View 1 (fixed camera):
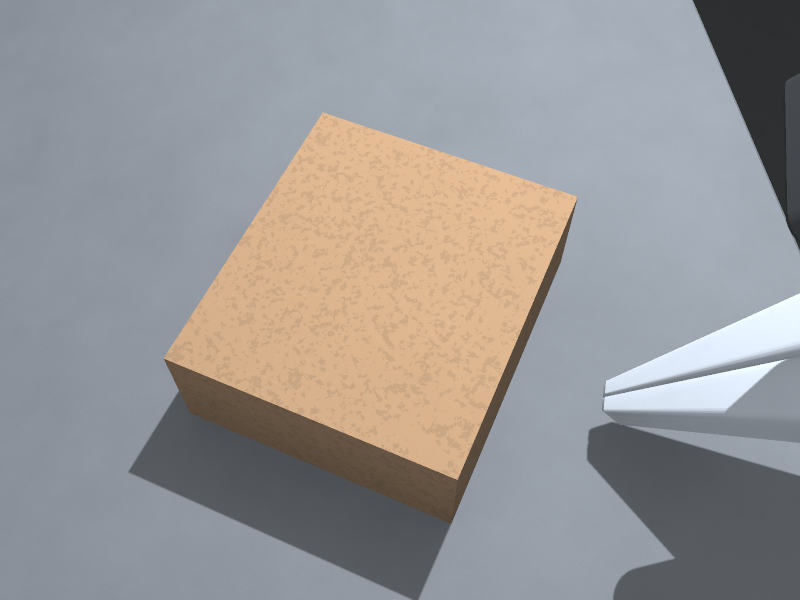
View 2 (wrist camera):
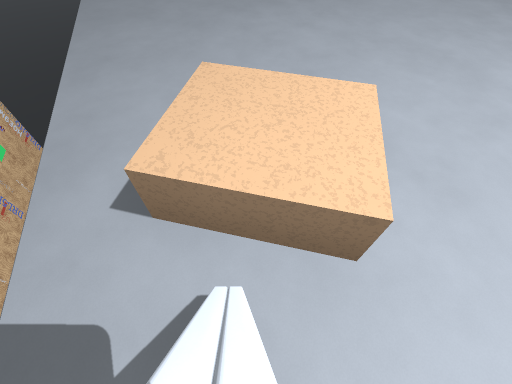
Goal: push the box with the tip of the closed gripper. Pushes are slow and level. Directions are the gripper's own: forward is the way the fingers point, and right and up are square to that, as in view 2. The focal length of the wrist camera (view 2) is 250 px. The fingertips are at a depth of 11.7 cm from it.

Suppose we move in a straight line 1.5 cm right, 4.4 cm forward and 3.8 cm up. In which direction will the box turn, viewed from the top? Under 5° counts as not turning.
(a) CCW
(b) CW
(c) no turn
c

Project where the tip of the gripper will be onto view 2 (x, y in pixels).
[259, 195]

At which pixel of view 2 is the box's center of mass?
[269, 148]
